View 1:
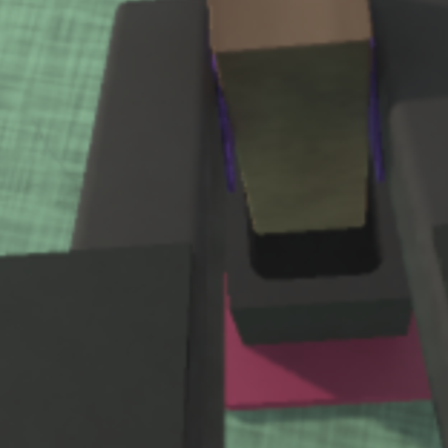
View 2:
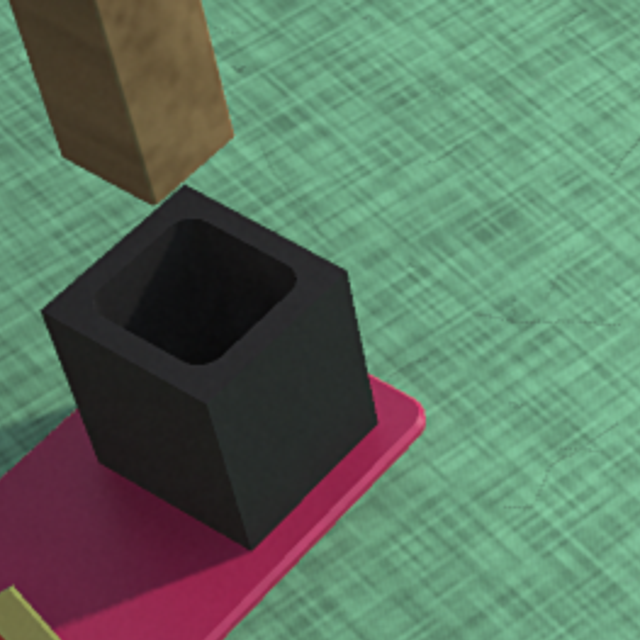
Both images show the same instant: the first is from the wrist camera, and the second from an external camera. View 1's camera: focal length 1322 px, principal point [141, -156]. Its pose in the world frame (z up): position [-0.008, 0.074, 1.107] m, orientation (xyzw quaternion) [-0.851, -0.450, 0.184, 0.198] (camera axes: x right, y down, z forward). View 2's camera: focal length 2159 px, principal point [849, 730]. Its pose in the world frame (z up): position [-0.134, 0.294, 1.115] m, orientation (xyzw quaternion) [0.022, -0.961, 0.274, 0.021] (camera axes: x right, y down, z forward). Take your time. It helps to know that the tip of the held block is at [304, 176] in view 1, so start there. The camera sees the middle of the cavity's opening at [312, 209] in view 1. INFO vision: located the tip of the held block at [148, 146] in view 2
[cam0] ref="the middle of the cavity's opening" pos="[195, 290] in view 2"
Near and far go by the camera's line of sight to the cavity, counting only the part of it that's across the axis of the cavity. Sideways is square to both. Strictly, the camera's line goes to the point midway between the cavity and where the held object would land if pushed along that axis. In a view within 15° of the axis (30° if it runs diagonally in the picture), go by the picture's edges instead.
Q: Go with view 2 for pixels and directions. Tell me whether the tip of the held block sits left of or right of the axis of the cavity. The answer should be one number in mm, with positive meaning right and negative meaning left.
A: 0

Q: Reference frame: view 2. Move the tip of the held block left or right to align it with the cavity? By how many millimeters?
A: 0 mm
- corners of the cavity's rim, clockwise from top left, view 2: [81, 304], [187, 211], [307, 275], [203, 373]
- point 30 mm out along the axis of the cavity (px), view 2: [143, 111]
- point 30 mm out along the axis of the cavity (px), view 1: [306, 149]
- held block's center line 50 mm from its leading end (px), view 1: [291, 38]
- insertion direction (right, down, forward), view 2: [-0.05, 0.53, 0.85]

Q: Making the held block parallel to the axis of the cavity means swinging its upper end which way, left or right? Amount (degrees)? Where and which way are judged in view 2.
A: 0°
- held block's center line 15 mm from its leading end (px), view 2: [119, 47]
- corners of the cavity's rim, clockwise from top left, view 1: [241, 150], [370, 140], [387, 273], [251, 282]

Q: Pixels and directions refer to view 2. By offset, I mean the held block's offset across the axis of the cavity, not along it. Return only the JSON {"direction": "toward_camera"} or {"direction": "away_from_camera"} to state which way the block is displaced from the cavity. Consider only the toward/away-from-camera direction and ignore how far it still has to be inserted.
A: {"direction": "away_from_camera"}

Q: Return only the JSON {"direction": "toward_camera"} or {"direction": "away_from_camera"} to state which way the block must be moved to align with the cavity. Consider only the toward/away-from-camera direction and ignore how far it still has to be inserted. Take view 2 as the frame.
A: {"direction": "toward_camera"}
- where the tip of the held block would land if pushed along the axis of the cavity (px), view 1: [309, 220]
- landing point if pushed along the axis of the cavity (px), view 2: [188, 282]
